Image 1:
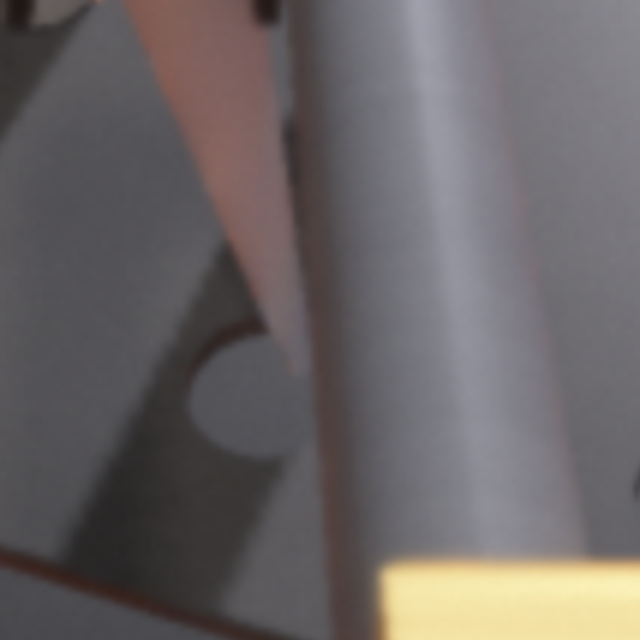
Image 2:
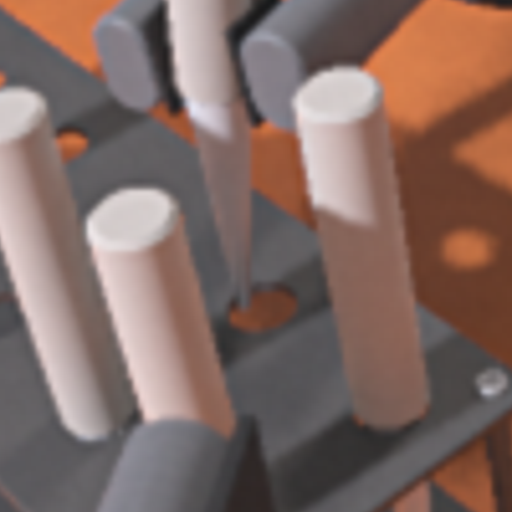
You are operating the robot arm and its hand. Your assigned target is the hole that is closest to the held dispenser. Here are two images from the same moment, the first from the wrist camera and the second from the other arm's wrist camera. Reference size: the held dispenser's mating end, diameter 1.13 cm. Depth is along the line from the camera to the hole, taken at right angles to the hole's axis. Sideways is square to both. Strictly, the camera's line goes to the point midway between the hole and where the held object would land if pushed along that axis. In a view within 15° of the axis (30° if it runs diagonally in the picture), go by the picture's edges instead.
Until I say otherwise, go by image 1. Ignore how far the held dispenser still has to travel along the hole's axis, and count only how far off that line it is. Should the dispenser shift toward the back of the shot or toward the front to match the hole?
Toward the front

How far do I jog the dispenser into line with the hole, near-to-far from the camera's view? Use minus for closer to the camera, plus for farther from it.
-1.5 mm

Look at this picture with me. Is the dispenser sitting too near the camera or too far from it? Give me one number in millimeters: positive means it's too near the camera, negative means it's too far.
-1.5 mm

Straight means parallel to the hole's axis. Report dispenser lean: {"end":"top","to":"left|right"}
{"end":"top","to":"left"}

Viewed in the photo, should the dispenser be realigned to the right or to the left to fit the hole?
Left
